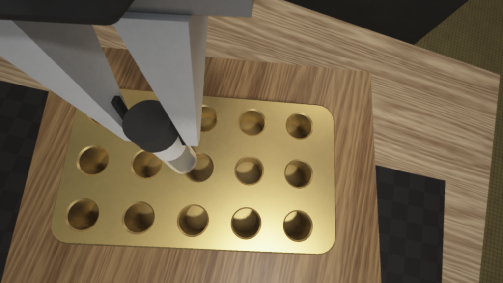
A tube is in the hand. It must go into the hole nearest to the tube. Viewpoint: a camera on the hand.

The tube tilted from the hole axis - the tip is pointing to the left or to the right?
right

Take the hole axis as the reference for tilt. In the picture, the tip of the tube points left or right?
right

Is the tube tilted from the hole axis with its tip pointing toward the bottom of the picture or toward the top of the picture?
down

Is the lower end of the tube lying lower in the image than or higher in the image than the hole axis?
higher

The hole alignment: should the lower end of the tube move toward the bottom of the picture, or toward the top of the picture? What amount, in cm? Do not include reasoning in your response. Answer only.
down, 0.36 cm

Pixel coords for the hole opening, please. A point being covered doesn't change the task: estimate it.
(198, 167)

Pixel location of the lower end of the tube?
(184, 161)

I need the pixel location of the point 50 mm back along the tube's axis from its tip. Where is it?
(153, 128)

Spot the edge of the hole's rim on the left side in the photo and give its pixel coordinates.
(184, 167)

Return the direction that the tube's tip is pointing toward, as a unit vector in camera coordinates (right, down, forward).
[0.01, 0.37, 0.93]

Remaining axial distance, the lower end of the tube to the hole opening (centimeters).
Unclear from nearly end-on: about 0.00 to 1.60 cm. A side view would settle it.

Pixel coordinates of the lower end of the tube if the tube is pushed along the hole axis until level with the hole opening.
(184, 161)

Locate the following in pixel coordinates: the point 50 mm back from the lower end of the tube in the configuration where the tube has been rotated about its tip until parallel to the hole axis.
(161, 147)
